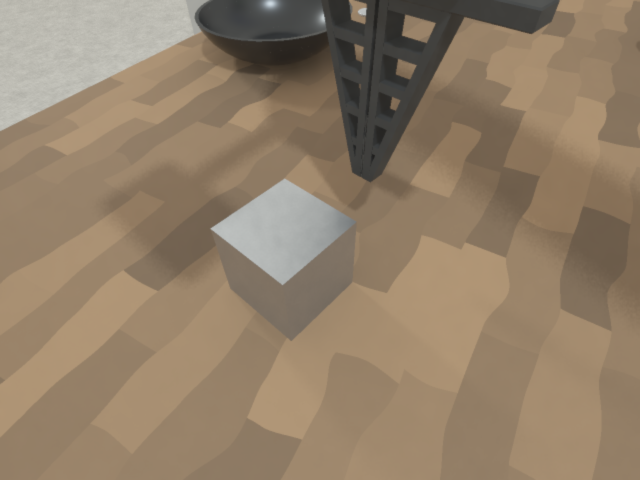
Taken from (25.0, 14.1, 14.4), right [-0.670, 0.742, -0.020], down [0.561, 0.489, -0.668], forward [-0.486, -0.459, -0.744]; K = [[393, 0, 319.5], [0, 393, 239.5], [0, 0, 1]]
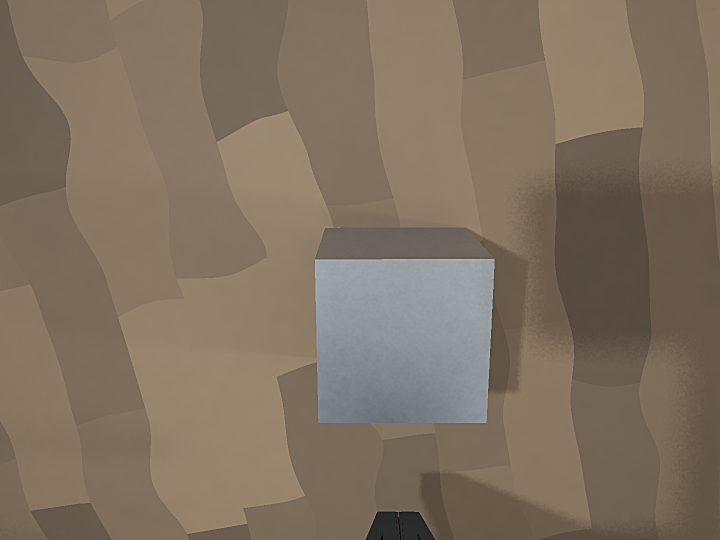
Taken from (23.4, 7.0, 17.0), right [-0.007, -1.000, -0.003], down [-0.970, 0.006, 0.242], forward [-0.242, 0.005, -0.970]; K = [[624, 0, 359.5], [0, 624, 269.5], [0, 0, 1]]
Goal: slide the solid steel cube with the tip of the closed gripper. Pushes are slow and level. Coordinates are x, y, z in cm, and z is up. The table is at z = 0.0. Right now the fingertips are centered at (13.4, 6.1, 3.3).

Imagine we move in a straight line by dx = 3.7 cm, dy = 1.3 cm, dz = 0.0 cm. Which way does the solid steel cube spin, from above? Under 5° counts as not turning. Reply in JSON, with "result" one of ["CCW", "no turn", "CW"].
{"result": "CW"}

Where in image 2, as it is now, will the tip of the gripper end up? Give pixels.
(345, 391)

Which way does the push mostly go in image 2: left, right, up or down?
up

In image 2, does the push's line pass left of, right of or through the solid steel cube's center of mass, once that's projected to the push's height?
Left of it
